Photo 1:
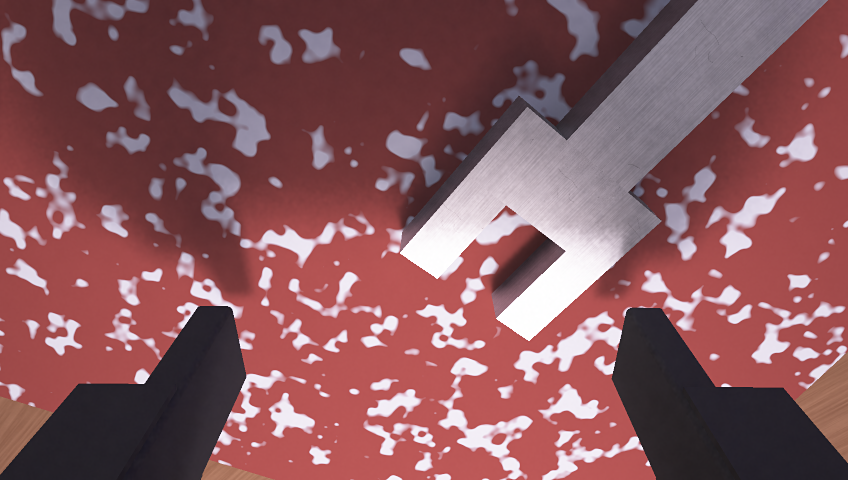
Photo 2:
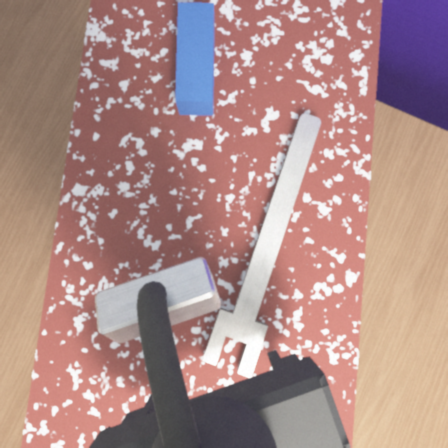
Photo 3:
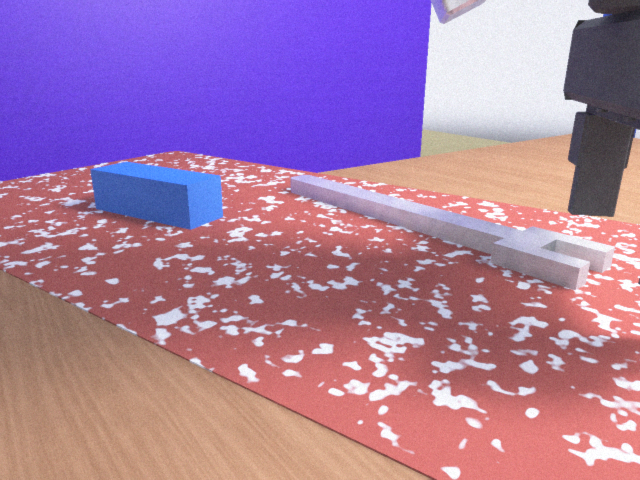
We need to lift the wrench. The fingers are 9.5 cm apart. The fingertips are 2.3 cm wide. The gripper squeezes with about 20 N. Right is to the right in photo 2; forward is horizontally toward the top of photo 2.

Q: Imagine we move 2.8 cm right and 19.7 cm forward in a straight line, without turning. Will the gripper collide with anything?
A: No.
